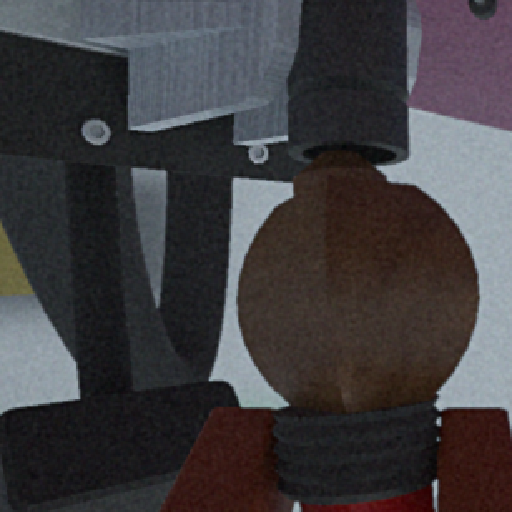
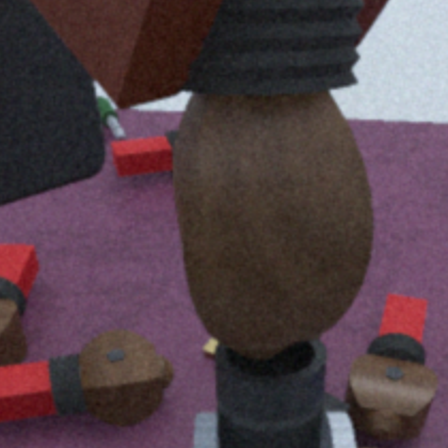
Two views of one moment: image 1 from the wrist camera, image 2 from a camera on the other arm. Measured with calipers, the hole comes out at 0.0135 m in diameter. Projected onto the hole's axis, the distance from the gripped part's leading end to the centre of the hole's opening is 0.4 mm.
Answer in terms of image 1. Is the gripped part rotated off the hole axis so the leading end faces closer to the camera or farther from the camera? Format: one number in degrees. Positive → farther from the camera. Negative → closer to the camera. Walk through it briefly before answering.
If it were straight, the gripped part would be seen about 77° from end-on
It's seen about 73° from end-on
Its tail end leans 77 - 73 = 4° closer to the camera, so its leading end points farther from the camera
Answer: 4
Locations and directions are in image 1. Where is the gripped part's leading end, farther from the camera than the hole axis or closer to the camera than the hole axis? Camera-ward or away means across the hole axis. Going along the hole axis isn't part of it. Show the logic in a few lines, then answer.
Image 1: leading end at (338, 156), hole at (350, 155)
Image 2: leading end at (258, 350), hole at (270, 352)
Let g be the gap along the axis, d the offset away from image 1's camera, and s the offset to the right in image 1
s ≈ -1.6 mm
In image 1 it looks 0.2 mm out along the axis: 0.98 g + 0.22 d = 0.2
In image 2 it looks 0.2 mm out along the axis: 0.86 g - 0.42 d + 0.31 s = 0.2
Solving: g = 0.4 mm, d = -0.8 mm
Answer: Closer
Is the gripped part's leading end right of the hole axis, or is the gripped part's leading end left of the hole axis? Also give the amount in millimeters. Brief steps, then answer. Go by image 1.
Leading end at (338, 156), hole at (350, 155)
Gap along the axis ≈ 0.4 mm
Pushed straight in, it lands at (338, 153)
Its miss has a component of 11.4 px left
Scale that way ≈ 7.12 px/mm
Offset = 11.4 / 7.12 = 1.6 mm
Answer: Left, 1.6 mm
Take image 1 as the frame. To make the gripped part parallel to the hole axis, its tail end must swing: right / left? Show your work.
Leading end at (338, 156)
30 mm back along its center line: (354, 367)
If it were straight, that would be at (343, 366)
The difference has a component of 11.3 px right
At about 7.16 px/mm, that's 11.3 / 7.16 = 1.6 mm
Its tail end leans asin(1.6 / 30) = 3° that way, so its leading end points left
Answer: Left
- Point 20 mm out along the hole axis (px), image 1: (353, 294)
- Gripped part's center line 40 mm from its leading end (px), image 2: (259, 31)
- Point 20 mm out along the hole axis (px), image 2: (272, 219)
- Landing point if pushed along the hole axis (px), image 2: (258, 352)
